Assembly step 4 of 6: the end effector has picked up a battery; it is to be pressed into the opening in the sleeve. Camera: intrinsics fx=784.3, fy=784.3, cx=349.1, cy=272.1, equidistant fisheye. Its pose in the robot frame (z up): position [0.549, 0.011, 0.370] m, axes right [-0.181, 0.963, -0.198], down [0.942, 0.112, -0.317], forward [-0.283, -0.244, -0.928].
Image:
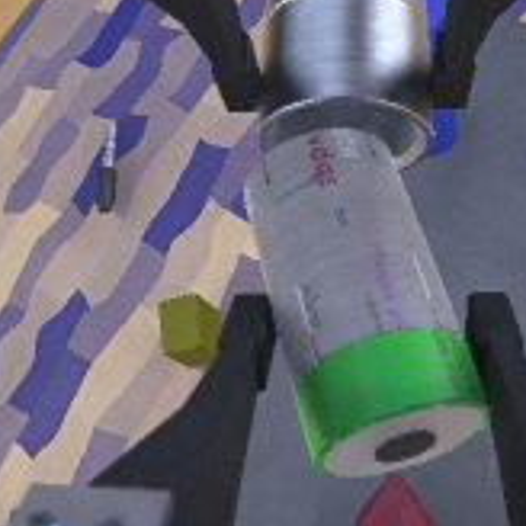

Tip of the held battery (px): (318, 180)
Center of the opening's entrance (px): (345, 143)
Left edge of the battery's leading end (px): (243, 196)
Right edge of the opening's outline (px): (416, 145)
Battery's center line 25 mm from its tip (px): (349, 276)
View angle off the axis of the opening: 62.0 degrees
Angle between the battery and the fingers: 37.9 degrees
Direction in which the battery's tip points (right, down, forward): [-0.27, -0.82, 0.51]
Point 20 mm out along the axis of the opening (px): (344, 222)
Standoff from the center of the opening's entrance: 14.7 mm
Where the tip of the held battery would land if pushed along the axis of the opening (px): (320, 121)
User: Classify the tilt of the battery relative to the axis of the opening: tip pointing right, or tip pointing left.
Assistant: Left
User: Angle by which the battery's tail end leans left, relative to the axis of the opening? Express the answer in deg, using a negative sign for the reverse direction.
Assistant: -15.4
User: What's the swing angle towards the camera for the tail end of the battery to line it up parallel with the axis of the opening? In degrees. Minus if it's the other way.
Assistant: -13.8
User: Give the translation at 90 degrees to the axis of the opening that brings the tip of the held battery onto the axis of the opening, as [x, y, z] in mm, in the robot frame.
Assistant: [-0.6, 3.3, -11.6]
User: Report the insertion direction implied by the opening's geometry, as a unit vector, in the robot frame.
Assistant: [-0.98, -0.18, 0.00]
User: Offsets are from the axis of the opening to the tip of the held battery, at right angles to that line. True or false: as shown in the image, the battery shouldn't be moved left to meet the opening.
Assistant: True
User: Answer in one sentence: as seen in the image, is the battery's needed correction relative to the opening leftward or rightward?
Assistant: Its needed correction is rightward.
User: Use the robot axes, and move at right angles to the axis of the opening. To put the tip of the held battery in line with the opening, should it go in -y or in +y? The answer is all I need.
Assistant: +y
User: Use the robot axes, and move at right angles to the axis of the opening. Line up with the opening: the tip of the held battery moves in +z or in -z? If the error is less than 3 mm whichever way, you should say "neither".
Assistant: -z
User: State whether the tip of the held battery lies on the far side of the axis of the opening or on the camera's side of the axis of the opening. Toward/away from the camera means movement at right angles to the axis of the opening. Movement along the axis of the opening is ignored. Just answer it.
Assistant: Camera's side
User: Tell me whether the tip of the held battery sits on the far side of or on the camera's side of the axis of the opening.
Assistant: Camera's side
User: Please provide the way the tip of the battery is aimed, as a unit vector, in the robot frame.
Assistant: [-0.87, -0.47, -0.16]
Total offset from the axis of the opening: 12.1 mm
